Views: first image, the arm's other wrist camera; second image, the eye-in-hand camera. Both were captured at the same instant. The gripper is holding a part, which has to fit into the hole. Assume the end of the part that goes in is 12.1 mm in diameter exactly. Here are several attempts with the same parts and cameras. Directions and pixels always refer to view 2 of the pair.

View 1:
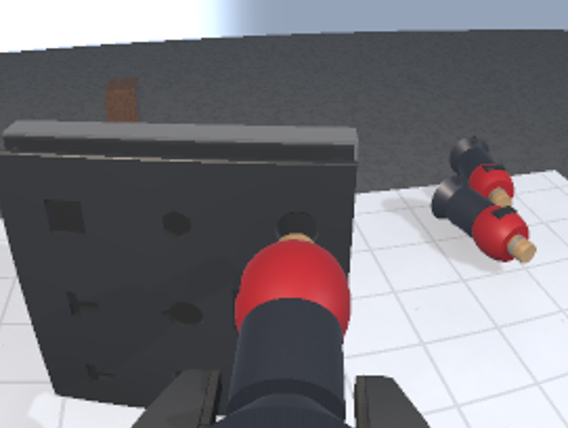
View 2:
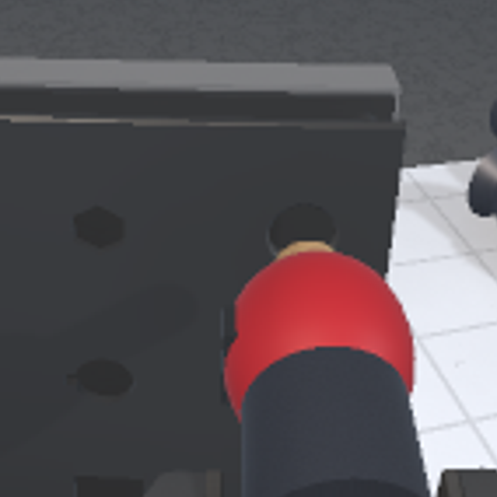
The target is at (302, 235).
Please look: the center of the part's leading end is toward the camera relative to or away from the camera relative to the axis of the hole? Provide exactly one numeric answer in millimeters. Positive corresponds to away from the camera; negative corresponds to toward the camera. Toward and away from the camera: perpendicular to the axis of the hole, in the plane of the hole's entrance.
0
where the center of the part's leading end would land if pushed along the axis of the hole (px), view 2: (302, 235)
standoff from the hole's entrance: 11 mm

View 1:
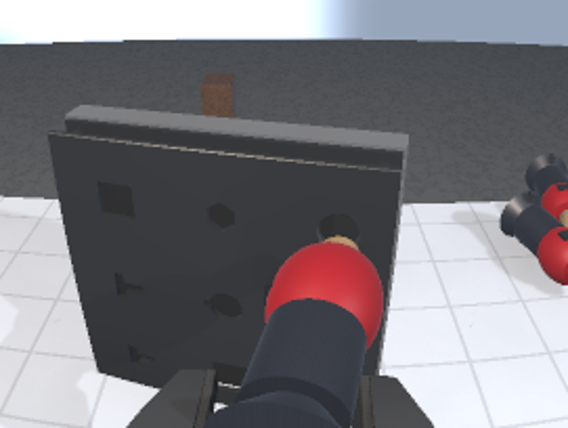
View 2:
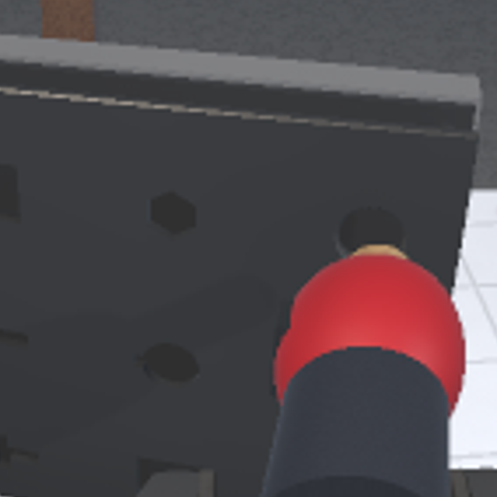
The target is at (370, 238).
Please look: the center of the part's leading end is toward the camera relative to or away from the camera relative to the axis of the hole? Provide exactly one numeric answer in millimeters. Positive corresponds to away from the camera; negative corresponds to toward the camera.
0
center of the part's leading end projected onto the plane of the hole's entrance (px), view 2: (380, 241)
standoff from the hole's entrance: 10 mm

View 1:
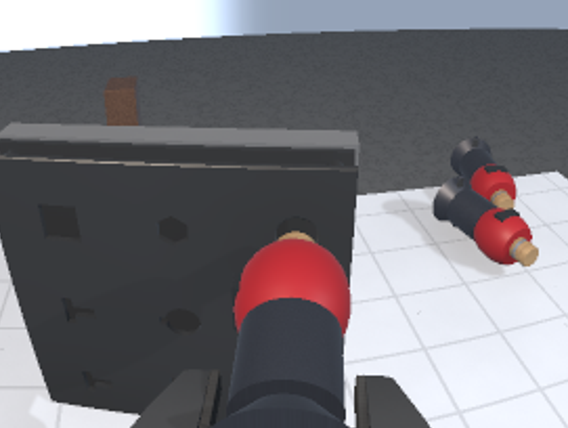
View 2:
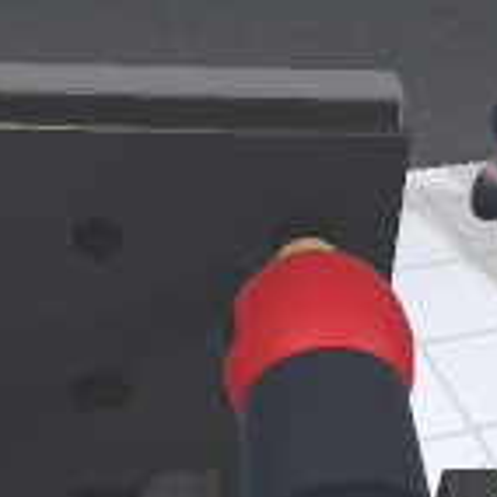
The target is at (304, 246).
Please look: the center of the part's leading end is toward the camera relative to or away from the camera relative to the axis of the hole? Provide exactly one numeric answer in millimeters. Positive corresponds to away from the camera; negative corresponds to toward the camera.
0
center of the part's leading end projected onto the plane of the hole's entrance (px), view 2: (304, 246)
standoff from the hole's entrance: 6 mm

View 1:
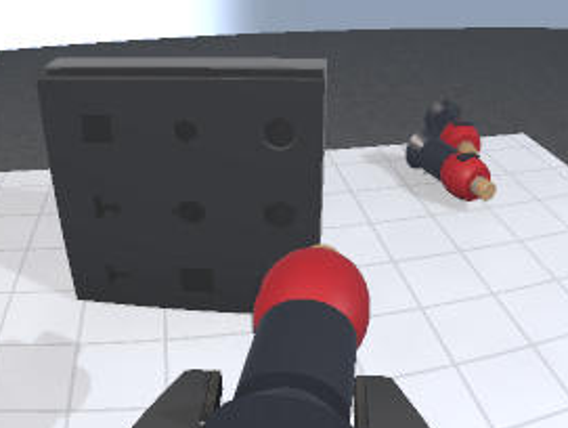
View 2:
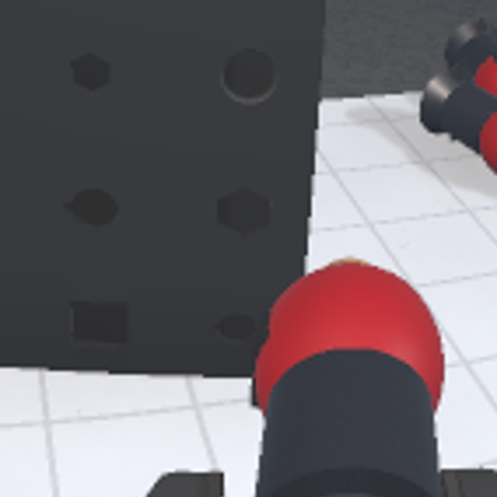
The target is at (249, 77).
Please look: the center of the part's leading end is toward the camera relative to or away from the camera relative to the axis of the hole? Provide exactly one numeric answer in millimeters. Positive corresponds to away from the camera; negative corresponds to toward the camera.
+13
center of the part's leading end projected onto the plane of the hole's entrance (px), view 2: (315, 119)
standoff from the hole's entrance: 68 mm

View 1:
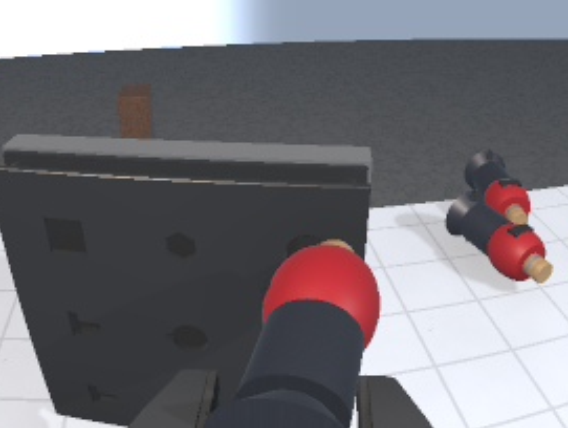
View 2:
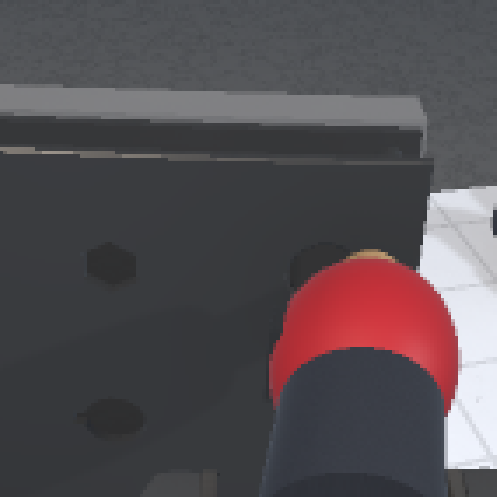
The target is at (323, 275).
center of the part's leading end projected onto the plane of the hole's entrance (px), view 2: (369, 275)
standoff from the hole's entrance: 1 mm
